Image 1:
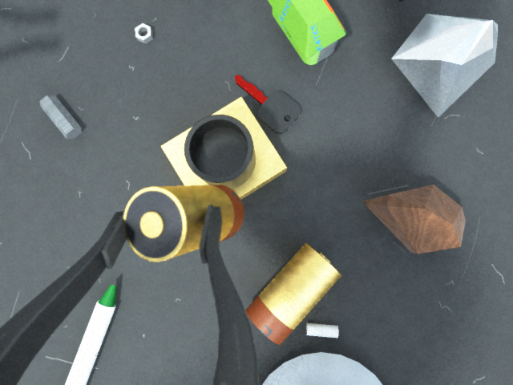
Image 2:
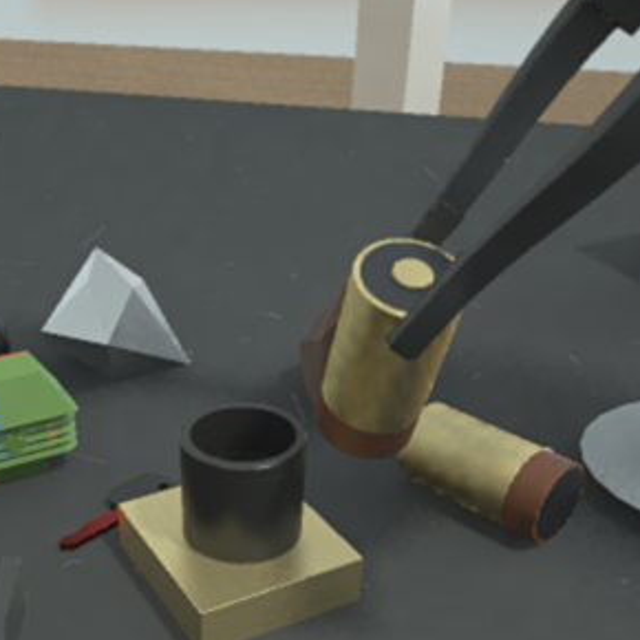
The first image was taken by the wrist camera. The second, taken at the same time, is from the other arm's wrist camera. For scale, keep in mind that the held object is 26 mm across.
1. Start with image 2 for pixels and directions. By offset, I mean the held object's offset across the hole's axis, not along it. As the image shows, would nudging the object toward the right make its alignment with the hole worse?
Yes
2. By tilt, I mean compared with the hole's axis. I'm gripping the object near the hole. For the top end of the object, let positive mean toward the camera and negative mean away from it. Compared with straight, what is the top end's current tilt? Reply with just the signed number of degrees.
19
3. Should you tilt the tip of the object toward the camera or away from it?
toward
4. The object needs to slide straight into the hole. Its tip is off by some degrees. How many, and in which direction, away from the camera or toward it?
19 degrees, away from the camera.
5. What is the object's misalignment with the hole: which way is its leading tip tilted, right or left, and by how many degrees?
Left, 7 degrees
